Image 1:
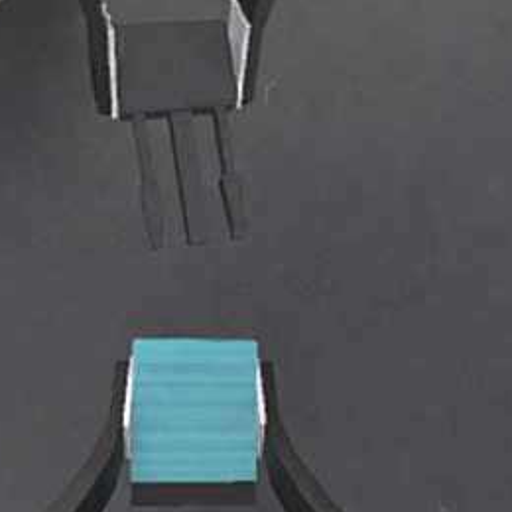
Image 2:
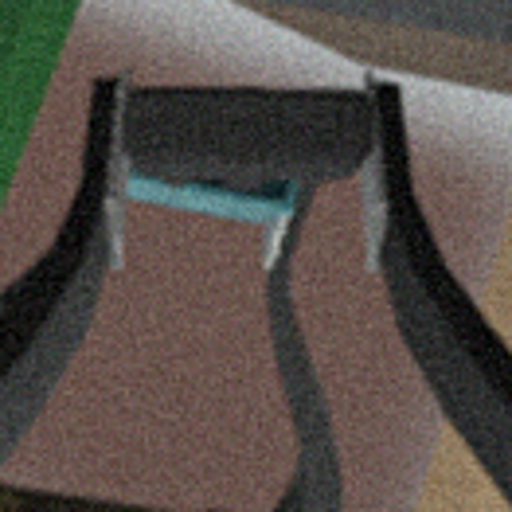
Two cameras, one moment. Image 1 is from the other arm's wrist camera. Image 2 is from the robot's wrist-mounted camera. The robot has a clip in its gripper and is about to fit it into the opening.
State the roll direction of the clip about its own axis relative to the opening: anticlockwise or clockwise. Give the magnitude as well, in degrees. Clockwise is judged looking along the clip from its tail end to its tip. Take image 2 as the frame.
Anticlockwise, 9 degrees
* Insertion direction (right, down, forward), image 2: [-0.21, 0.23, 0.95]
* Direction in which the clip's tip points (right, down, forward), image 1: [0.15, 0.99, -0.02]
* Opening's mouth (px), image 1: (195, 339)
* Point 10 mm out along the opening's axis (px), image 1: (195, 293)
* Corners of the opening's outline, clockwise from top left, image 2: (146, 132), (294, 162), (287, 202), (138, 173)
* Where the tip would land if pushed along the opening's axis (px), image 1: (197, 339)
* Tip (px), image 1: (199, 243)
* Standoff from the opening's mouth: 20.9 mm
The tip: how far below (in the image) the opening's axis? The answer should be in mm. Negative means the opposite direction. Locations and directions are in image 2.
2.5
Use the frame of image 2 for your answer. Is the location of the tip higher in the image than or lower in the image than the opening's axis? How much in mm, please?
Lower, 2.5 mm
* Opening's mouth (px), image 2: (217, 167)
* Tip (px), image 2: (242, 172)
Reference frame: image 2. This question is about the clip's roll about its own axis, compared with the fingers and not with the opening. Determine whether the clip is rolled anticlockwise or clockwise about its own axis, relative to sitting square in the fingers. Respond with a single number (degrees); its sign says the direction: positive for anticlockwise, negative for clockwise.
0
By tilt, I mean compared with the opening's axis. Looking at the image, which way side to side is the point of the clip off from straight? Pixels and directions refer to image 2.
Right
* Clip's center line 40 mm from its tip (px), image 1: (170, 61)
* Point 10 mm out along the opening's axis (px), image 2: (228, 161)
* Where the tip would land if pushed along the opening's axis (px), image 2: (217, 183)
